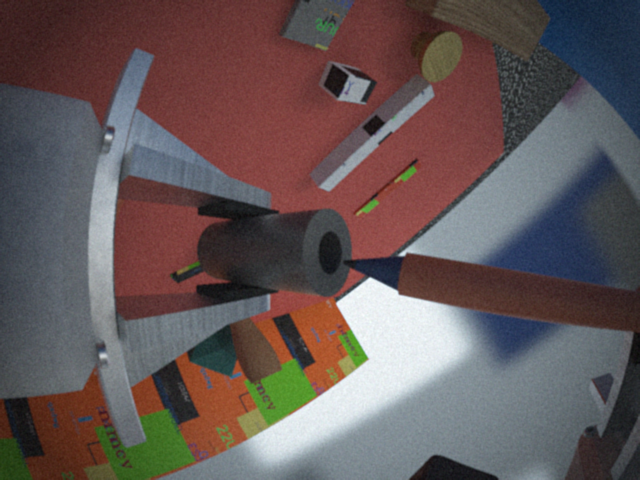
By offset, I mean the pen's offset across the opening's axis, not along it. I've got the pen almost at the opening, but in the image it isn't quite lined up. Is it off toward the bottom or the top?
bottom

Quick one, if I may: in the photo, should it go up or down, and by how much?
Up, 2.0 mm

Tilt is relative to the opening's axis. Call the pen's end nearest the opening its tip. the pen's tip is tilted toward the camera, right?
yes

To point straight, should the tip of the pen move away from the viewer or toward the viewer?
away

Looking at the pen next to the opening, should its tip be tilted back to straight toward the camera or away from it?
Its tip should be tilted back away from the camera.

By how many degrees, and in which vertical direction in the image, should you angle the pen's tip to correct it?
9° down
